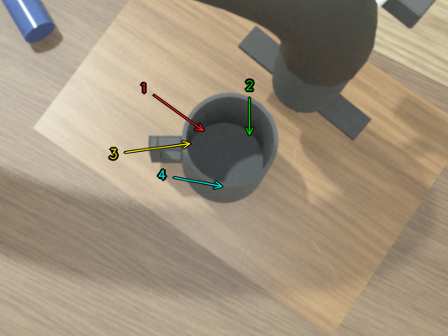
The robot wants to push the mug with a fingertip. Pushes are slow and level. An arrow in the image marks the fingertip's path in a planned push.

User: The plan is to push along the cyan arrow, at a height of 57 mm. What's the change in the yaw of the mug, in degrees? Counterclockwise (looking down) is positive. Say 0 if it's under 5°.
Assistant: 28
